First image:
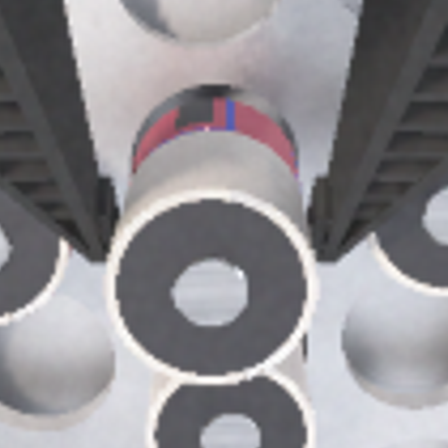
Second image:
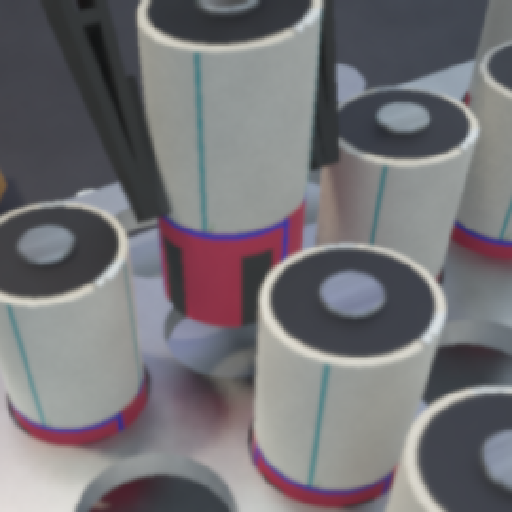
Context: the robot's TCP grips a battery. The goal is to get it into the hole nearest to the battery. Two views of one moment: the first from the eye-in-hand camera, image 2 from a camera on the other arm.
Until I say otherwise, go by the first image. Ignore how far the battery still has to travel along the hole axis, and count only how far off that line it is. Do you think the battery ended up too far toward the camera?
Yes
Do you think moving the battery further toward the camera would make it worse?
Yes
